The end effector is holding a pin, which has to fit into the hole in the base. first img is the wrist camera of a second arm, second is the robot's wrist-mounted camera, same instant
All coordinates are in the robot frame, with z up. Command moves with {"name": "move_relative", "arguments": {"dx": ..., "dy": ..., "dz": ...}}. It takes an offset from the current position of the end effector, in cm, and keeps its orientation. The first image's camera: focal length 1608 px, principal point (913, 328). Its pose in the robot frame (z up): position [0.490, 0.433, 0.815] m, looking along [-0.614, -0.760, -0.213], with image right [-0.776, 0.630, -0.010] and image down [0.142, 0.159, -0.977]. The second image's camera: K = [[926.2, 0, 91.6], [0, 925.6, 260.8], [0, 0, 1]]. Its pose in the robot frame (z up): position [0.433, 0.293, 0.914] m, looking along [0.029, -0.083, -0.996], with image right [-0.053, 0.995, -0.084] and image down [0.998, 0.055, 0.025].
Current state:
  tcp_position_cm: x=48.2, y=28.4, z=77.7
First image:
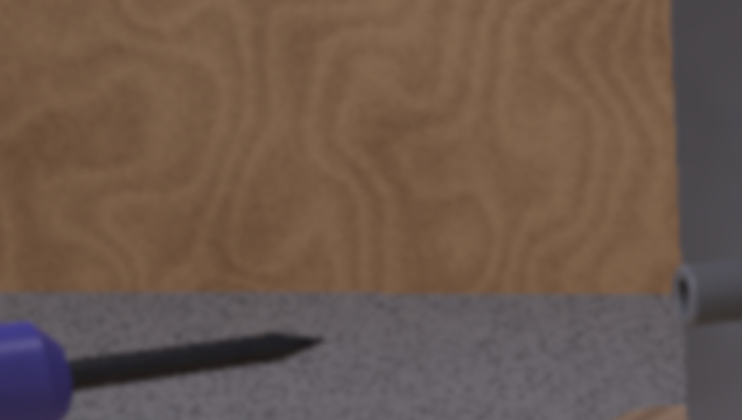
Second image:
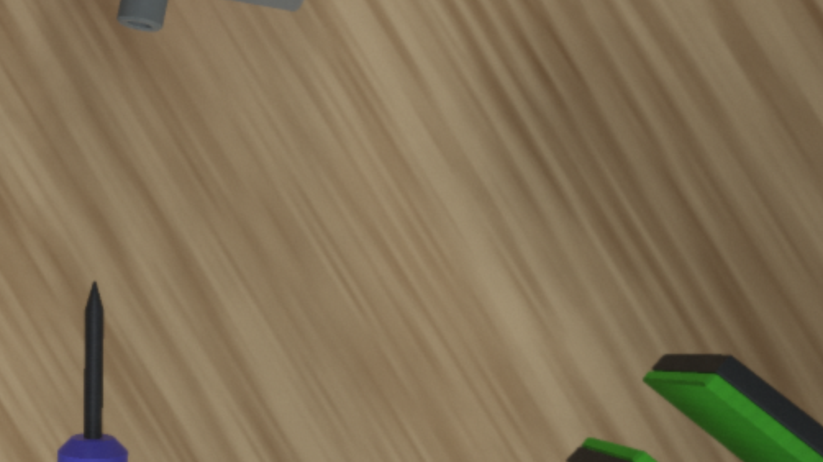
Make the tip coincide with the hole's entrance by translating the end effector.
{"name": "move_relative", "arguments": {"dx": -3.7, "dy": 0.4, "dz": 0.0}}
